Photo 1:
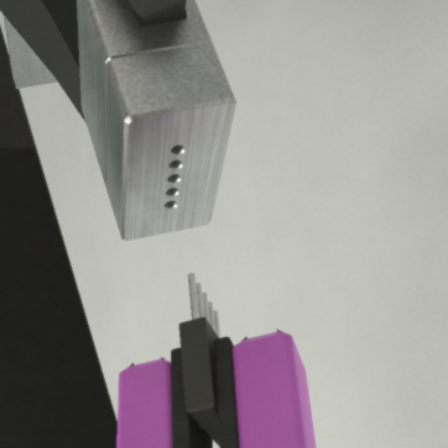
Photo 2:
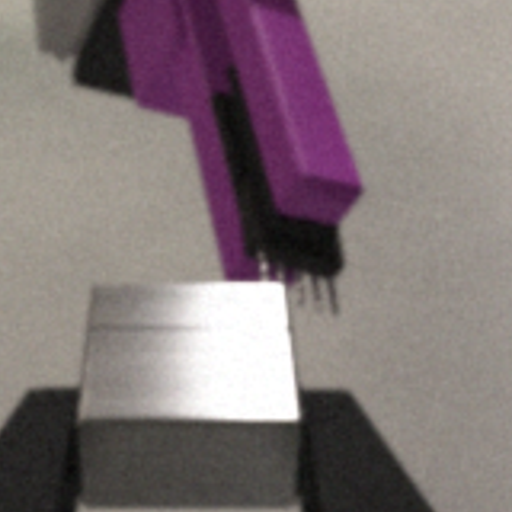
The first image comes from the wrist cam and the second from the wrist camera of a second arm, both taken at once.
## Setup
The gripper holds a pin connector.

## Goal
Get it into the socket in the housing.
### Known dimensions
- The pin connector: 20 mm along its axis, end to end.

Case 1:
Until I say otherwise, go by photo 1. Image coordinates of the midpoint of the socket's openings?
(173, 179)

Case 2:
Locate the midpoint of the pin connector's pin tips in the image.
(203, 294)

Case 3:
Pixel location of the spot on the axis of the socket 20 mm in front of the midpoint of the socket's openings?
(222, 318)

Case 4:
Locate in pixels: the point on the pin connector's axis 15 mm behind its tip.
(213, 391)

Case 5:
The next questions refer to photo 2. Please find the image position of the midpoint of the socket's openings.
(189, 326)

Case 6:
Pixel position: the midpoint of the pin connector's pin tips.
(302, 305)

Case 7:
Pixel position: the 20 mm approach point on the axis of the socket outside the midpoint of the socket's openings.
(190, 237)

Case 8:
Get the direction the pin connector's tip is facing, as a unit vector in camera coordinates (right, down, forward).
[0.06, 0.74, -0.67]

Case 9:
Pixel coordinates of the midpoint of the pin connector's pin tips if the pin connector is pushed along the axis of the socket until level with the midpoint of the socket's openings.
(308, 347)

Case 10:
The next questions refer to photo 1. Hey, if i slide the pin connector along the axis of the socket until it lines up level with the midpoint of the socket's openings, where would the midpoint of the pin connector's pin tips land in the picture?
(185, 242)

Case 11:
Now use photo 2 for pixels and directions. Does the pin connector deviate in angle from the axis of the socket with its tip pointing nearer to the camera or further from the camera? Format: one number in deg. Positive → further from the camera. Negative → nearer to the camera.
12

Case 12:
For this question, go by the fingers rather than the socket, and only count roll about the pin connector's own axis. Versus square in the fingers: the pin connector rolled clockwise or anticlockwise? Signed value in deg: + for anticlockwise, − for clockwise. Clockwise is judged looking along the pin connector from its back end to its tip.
0

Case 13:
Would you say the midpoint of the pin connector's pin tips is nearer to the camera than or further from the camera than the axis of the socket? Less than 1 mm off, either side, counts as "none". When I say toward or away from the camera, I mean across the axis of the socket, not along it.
further

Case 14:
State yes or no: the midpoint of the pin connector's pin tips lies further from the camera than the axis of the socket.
yes

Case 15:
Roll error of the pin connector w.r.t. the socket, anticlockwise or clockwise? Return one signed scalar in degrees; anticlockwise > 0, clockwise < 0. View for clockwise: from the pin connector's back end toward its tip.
25

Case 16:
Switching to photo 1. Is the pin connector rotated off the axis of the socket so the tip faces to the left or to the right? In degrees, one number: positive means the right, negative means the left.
11

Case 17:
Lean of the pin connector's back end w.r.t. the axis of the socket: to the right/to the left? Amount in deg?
left, 11 degrees
